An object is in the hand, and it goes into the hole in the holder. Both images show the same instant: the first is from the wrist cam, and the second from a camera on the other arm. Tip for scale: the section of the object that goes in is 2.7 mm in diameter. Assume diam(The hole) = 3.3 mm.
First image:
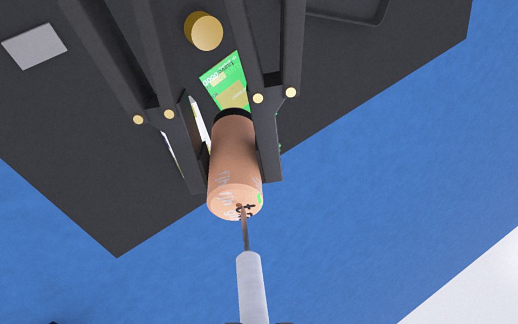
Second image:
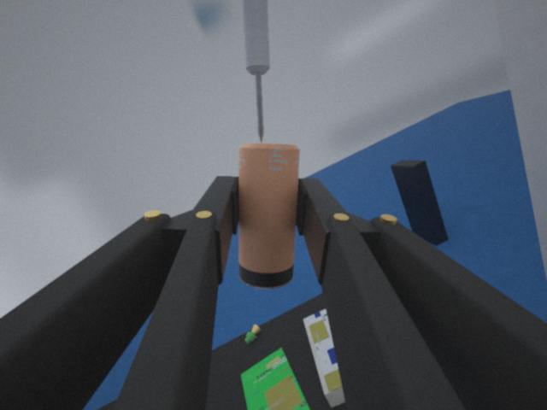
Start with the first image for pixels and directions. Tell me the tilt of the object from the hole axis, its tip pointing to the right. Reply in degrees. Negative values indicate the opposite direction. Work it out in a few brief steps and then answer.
Tip at [242, 205]
50 mm back along its center line: [252, 301]
If it were straight, that would be at [245, 305]
The difference has a component of 7.3 px to the right
At about 2.57 px/mm, that's 7.3 / 2.57 = 2.8 mm
Its back end leans asin(2.8 / 50) = 3° that way, so its tip points to the left
So: -3
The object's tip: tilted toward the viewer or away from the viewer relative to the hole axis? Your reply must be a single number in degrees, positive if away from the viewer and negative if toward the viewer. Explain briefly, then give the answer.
Tip at [242, 205]
50 mm back along its center line: [252, 301]
If it were straight, that would be at [245, 305]
The difference has a component of 3.4 px toward the viewer
At about 1.13 px/mm, that's 3.4 / 1.13 = 3.0 mm
Its back end leans asin(3.0 / 50) = 3° that way, so its tip points away from the viewer
So: 3
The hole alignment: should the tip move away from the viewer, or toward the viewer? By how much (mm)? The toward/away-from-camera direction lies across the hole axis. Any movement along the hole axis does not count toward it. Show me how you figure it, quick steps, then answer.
The first image: tip at [242, 205], hole at [238, 205]
The second image: tip at [261, 142], hole at [265, 144]
Let g be the gap along the axis, d the offset away from the first image's camera, and s the offset to the right in the first image
s ≈ 1.8 mm
In the first image it looks 0.4 mm out along the axis: 0.77 g + 0.63 d = 0.4
In the second image it looks 0.8 mm out along the axis: 1.0 g - 0.03 d - 0.01 s = 0.8
Solving: g = 0.8 mm, d = -0.4 mm
So: away, 0.4 mm
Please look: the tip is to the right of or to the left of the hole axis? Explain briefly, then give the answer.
Tip at [242, 205], hole at [238, 205]
Gap along the axis ≈ 0.8 mm
Pushed straight in, it lands at [242, 204]
Its miss has a component of 3.6 px to the right
Scale that way ≈ 2.0 px/mm
Offset = 3.6 / 2.0 = 1.8 mm
So: right
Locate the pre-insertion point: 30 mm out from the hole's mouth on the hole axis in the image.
[239, 258]
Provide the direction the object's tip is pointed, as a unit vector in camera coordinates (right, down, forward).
[-0.11, -0.64, 0.76]
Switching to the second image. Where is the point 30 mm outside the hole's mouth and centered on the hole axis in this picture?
[266, 74]
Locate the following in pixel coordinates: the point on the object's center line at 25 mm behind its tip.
[258, 83]
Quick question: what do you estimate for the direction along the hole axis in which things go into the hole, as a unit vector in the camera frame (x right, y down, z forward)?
[-0.03, 0.98, 0.21]
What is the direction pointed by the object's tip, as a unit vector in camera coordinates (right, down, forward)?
[0.04, 0.96, 0.26]
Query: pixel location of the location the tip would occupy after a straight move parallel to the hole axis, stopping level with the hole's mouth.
[261, 144]
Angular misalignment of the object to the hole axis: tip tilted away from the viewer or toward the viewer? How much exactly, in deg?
away, 3°
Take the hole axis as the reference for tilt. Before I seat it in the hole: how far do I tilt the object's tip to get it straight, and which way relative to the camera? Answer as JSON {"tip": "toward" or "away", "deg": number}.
{"tip": "toward", "deg": 3}
